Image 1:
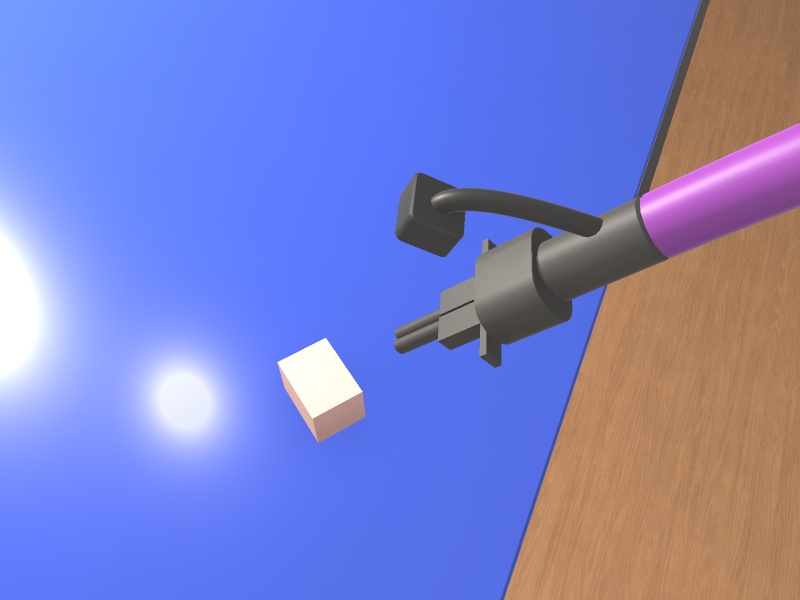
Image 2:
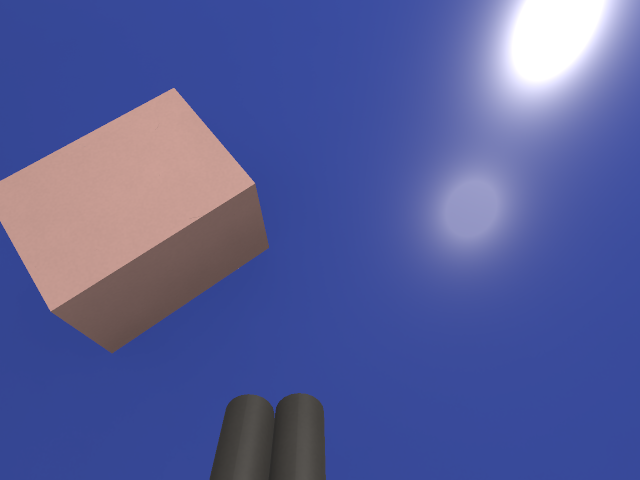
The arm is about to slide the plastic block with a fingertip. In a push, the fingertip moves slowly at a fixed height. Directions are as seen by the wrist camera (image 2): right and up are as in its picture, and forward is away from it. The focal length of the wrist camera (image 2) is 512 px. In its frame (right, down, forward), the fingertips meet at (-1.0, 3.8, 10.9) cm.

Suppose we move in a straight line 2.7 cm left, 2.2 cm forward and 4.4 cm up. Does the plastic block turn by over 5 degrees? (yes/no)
yes

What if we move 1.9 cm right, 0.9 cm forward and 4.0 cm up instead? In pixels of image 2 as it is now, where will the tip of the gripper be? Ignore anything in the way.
(360, 228)

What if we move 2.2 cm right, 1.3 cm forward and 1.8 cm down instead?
(370, 473)

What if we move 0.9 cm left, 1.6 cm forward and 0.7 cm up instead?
(245, 365)

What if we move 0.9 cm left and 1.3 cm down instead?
(234, 477)
